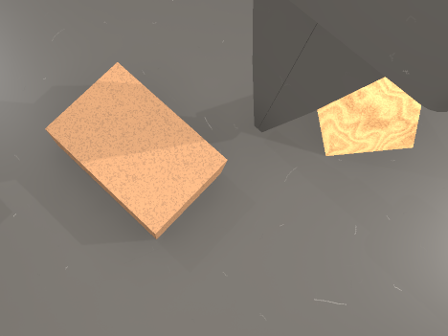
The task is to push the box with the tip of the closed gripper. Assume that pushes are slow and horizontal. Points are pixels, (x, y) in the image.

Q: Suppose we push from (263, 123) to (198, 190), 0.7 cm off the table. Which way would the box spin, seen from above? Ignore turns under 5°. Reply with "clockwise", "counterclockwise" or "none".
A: clockwise
